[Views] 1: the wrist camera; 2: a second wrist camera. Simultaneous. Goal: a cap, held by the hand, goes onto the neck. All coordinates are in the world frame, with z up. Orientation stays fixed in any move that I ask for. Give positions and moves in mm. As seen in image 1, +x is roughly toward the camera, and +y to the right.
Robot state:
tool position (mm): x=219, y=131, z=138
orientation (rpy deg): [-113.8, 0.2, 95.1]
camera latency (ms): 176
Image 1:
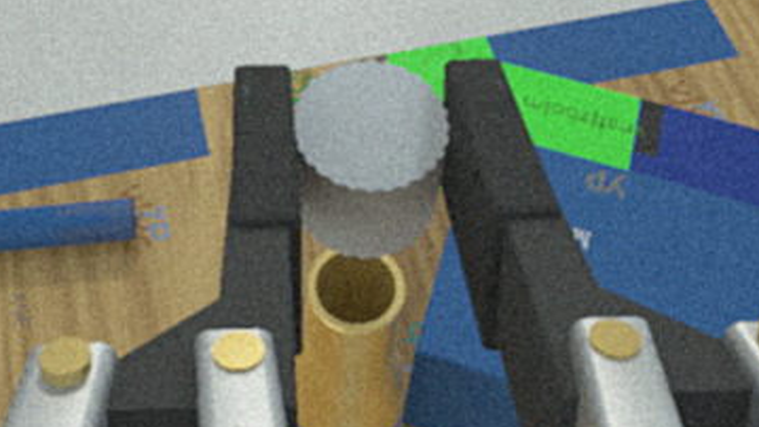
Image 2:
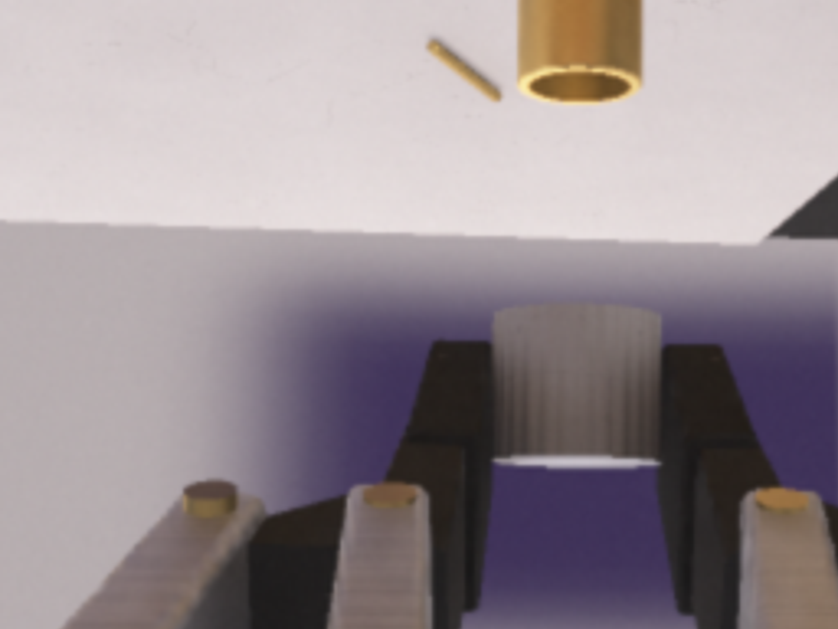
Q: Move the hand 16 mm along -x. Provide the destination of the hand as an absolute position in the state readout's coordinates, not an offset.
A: x=203, y=131, z=138
